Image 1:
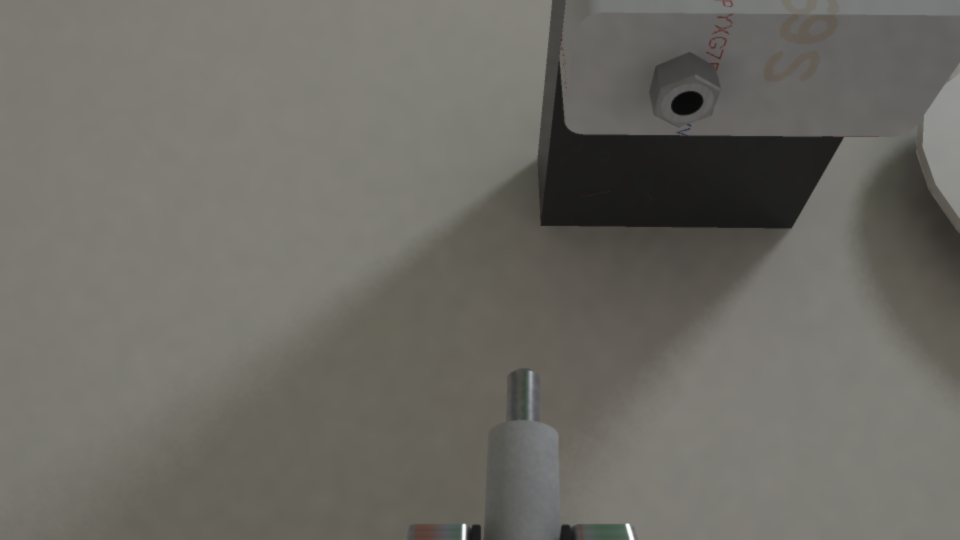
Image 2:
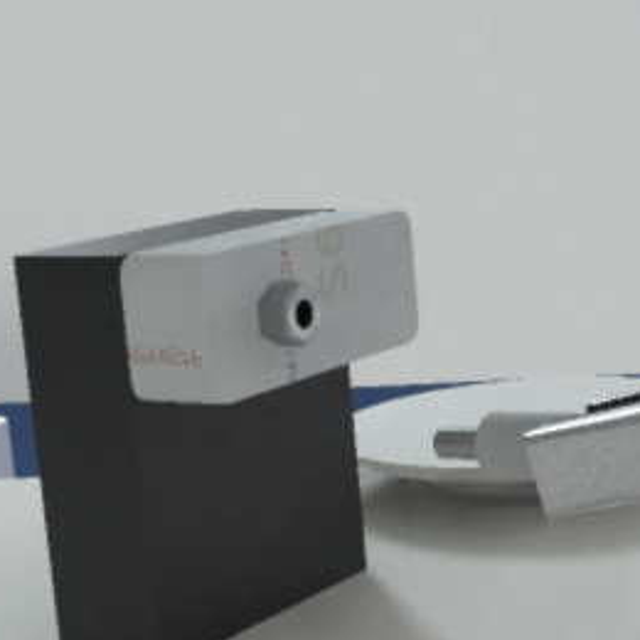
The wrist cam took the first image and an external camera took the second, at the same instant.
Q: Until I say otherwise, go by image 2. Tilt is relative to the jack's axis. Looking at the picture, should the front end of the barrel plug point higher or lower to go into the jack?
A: higher
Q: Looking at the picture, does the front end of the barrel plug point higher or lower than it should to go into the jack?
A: lower
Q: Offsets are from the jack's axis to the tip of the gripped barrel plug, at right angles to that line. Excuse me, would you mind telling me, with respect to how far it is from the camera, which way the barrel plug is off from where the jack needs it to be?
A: Too near the camera
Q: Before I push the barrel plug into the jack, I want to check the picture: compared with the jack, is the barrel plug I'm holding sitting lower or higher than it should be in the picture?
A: lower
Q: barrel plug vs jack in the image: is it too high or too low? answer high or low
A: low
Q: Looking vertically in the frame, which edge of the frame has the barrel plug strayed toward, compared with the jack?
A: The bottom edge
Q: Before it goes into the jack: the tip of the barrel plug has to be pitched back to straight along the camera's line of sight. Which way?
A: Toward the lens
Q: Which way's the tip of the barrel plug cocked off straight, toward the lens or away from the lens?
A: Away
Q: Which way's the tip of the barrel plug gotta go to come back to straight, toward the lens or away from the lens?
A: Toward
